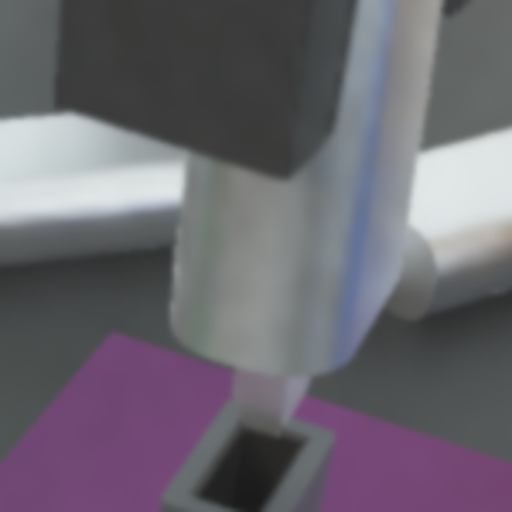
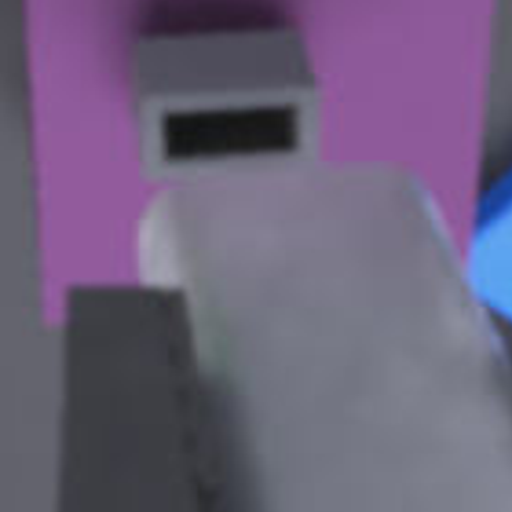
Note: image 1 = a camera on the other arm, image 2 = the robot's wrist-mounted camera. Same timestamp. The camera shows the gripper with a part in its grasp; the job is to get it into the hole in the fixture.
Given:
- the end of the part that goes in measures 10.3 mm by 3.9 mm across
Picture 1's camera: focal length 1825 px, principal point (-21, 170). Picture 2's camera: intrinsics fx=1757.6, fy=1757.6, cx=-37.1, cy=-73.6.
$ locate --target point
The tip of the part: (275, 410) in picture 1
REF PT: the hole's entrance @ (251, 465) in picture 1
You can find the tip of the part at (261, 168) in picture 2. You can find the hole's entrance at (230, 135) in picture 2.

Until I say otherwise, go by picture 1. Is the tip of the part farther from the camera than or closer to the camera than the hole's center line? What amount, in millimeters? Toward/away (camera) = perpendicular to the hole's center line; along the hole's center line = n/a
1.8 mm farther
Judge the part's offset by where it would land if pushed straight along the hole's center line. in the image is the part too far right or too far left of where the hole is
too far right
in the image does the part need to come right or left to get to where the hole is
left
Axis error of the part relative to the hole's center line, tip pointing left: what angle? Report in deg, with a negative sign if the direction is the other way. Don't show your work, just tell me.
-3
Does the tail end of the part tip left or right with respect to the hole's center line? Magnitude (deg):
3° left
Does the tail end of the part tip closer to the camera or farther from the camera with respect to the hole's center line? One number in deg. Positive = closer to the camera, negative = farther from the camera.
-2
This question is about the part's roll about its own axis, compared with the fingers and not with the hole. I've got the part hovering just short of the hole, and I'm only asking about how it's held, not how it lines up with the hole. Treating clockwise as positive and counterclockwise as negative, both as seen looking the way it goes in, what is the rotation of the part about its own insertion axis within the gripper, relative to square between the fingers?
-5°
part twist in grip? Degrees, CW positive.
-5°
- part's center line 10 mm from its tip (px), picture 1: (289, 293)
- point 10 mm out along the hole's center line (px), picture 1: (270, 355)
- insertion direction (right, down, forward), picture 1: [-0.07, 0.88, 0.47]
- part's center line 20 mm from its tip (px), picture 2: (312, 318)
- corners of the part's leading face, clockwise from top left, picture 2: (222, 158), (300, 152), (300, 177), (222, 183)
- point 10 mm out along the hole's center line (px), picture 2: (248, 207)
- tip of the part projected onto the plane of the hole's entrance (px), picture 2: (253, 139)
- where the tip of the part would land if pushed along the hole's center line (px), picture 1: (267, 454)
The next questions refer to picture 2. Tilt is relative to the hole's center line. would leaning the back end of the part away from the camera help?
yes
